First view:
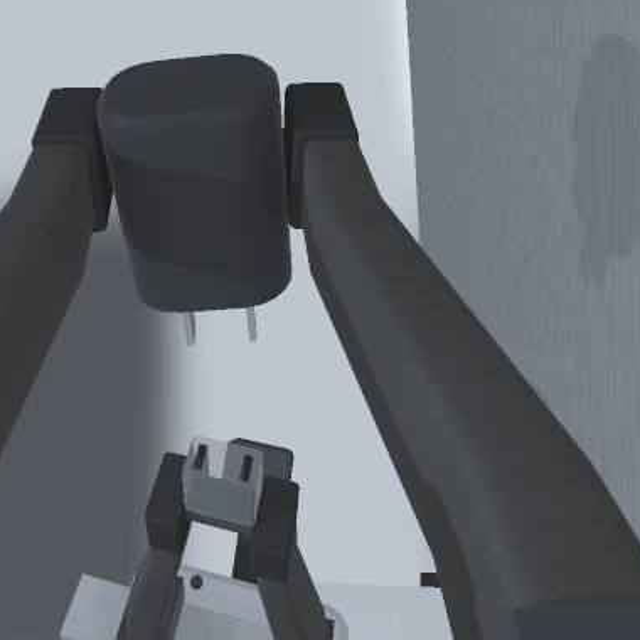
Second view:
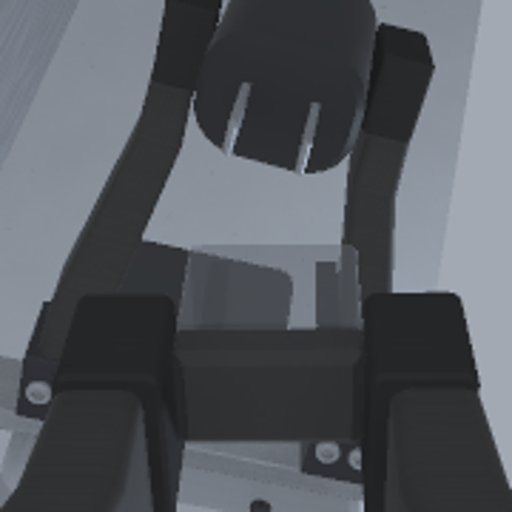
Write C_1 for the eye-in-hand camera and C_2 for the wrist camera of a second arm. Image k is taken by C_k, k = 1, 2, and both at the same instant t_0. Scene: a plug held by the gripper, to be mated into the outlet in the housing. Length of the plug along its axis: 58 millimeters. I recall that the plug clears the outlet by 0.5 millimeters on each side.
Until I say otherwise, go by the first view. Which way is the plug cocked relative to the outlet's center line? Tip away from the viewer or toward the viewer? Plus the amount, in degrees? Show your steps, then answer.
If it were straight, the plug would be seen about 40° from end-on
It's seen about 44° from end-on
Its back end leans 44 - 40 = 4° away from the viewer, so its tip points toward the viewer
So: Toward, 4°
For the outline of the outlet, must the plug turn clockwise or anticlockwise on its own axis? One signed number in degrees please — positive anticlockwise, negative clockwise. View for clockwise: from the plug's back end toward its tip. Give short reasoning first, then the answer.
Across its tip, its midline runs from (188, 335) to (256, 330)
Matched to the outlet, that would run from (189, 329) to (255, 337)
So it's rolled about 15° anticlockwise
So: -15
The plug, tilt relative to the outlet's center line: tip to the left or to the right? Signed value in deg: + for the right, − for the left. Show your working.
Tip at (222, 333)
50 mm back along its center line: (192, 123)
If it were straight, that would be at (218, 132)
The difference has a component of 26.0 px to the left
At about 5.91 px/mm, that's 26.0 / 5.91 = 4.4 mm
Its back end leans asin(4.4 / 50) = 5° that way, so its tip points to the right
So: 5
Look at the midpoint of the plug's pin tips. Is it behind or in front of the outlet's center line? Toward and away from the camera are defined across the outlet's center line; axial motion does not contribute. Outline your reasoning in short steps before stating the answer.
Tip at (222, 333), outlet at (223, 462)
Gap along the axis ≈ 61.5 mm
Pushed straight in, it lands at (225, 494)
Its miss has a component of 32.0 px toward the viewer
Scale that way ≈ 3.7 px/mm
Offset = 32.0 / 3.7 = 8.6 mm
So: In front
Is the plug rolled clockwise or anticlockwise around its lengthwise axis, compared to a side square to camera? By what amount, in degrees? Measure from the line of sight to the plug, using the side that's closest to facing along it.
Clockwise, 5°
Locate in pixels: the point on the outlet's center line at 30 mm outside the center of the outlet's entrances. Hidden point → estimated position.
(221, 392)
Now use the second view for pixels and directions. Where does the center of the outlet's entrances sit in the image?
(273, 288)
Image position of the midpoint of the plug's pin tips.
(266, 149)
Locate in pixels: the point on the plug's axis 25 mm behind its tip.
(283, 89)
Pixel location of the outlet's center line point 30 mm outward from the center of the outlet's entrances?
(277, 183)
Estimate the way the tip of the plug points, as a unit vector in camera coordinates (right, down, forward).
[-0.11, 0.60, -0.79]
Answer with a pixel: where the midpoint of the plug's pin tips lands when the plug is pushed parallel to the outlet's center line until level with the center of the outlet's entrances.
(254, 346)
